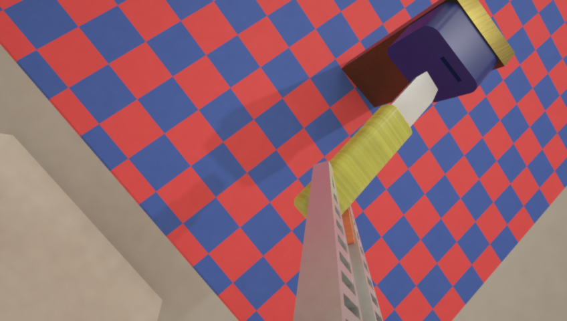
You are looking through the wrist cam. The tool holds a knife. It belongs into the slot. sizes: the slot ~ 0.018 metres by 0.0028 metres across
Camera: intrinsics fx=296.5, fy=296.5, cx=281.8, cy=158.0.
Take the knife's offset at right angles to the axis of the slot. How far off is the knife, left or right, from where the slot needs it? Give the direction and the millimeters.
4.0 mm left
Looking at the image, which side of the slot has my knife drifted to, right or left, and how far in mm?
Left, 4.0 mm
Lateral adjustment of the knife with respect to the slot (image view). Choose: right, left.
Right
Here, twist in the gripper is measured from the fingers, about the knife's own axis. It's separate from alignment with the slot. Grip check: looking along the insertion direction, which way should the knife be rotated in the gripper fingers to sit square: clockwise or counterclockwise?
Clockwise
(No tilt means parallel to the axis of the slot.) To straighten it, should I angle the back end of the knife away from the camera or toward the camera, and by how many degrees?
Away from the camera, 2 degrees
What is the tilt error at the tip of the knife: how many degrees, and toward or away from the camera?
2° away from the camera
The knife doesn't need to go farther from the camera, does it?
Yes, it does.
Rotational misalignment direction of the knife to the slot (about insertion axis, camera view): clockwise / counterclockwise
clockwise
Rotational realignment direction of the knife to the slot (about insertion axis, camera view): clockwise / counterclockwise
counterclockwise
